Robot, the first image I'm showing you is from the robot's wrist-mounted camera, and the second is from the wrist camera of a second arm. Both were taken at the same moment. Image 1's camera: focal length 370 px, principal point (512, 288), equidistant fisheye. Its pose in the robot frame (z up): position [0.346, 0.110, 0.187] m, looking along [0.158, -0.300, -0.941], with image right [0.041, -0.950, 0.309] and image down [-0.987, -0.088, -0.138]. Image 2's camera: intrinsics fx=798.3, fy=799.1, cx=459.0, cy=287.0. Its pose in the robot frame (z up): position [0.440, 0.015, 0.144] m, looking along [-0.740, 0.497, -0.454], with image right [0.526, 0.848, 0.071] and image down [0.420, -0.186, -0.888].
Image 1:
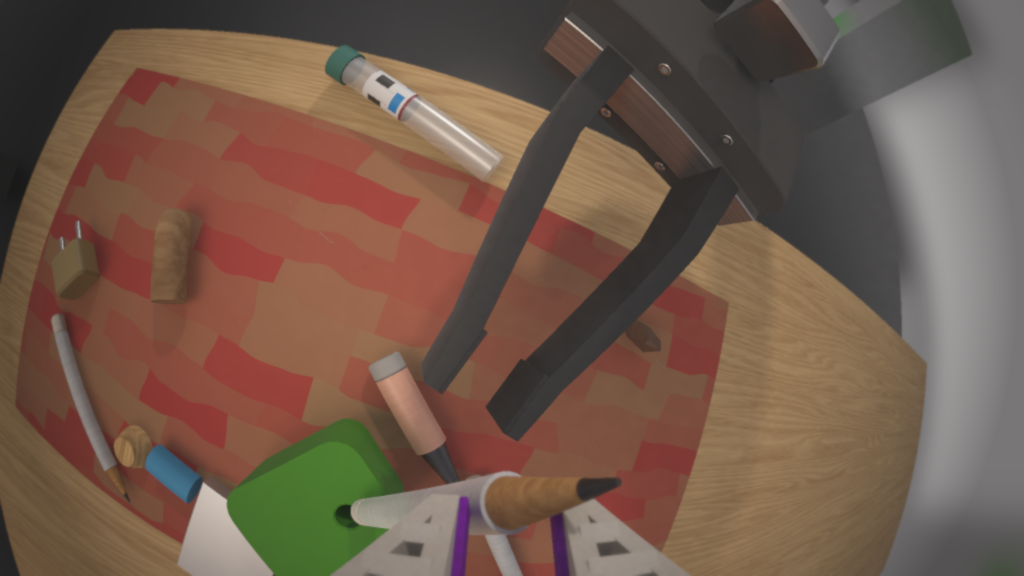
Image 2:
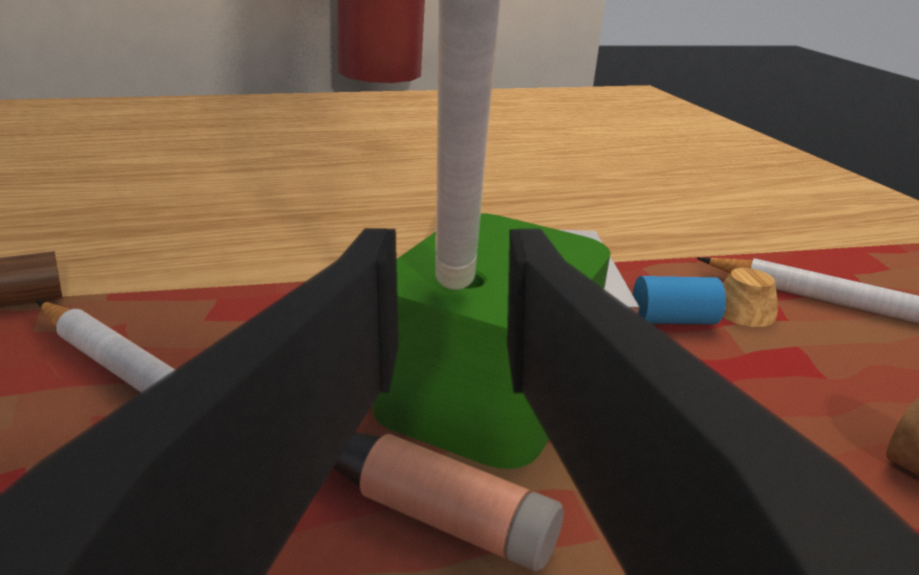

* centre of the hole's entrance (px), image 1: (348, 517)
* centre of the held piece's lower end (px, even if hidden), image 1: (363, 512)
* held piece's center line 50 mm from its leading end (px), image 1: (406, 511)
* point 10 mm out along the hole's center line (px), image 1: (345, 528)
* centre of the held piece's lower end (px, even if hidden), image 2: (455, 274)
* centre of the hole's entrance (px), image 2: (464, 277)
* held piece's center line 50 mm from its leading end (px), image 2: (461, 151)
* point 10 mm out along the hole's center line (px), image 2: (467, 245)
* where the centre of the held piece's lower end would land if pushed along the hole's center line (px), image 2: (453, 290)
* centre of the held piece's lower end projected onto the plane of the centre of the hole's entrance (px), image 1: (364, 506)
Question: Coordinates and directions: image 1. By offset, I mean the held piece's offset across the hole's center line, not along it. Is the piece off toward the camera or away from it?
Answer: toward
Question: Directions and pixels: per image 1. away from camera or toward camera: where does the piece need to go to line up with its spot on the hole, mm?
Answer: away from camera, 6.7 mm
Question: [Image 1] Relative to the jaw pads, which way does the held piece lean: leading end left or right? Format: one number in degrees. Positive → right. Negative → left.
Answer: -34
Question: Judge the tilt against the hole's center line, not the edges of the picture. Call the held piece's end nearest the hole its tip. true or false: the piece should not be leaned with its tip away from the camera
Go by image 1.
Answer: true
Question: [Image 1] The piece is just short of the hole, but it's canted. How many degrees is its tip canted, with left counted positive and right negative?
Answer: +12°
